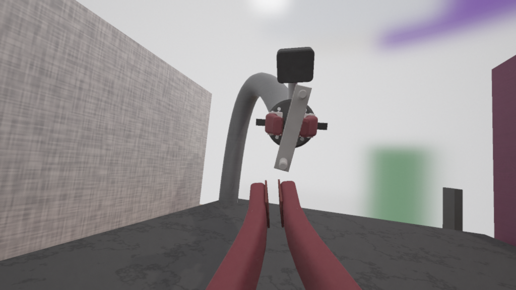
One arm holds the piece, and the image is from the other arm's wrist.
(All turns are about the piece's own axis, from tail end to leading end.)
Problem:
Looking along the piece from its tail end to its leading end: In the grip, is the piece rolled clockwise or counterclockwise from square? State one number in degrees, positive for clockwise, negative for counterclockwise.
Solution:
-10.5
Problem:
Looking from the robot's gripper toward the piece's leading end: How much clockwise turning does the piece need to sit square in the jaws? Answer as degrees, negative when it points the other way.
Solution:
10.5
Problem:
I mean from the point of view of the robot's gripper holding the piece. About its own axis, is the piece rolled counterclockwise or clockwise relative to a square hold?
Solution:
counterclockwise
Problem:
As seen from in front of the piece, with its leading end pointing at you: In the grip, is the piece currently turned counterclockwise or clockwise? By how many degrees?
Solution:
10.5° clockwise
